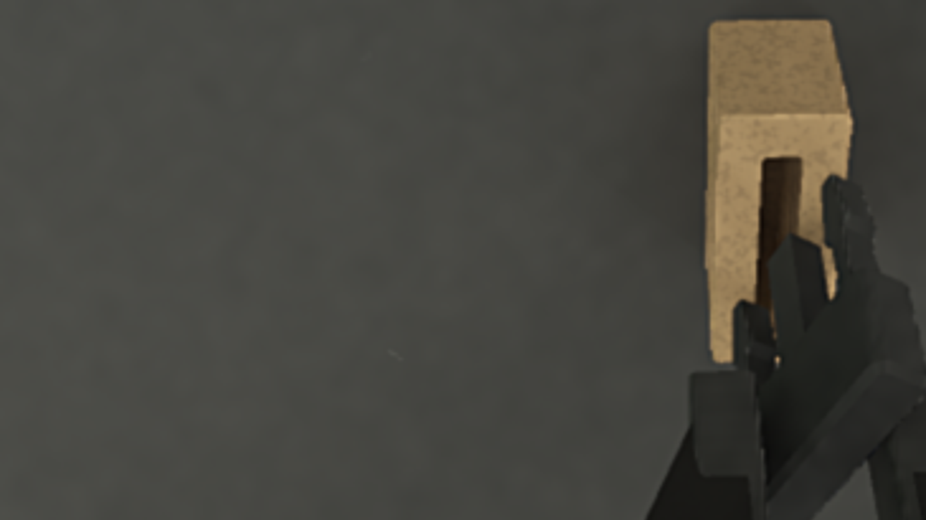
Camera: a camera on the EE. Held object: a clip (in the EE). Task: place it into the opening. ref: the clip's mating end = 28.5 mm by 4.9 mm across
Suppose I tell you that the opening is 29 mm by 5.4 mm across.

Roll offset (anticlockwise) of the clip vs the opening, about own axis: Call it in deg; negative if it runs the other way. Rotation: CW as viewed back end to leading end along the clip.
-29
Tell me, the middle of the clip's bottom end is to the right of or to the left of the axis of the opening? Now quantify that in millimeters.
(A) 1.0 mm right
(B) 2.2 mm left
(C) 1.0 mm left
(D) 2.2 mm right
D
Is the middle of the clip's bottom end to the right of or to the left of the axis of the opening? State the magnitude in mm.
Right, 2.2 mm
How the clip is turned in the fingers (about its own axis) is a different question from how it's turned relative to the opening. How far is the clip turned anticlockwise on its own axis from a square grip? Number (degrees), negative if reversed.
-29
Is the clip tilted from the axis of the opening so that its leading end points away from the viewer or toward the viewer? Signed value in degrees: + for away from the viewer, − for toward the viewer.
0
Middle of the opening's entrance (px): (776, 250)
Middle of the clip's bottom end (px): (793, 252)
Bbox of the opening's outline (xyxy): [752, 156, 803, 333]
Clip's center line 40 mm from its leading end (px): (824, 464)
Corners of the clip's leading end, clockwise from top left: (830, 171), (862, 187), (760, 324), (730, 311)
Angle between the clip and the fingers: 0°
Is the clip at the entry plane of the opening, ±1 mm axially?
Yes
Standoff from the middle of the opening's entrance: 0.5 mm
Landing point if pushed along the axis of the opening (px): (793, 250)
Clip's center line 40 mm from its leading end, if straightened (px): (824, 464)
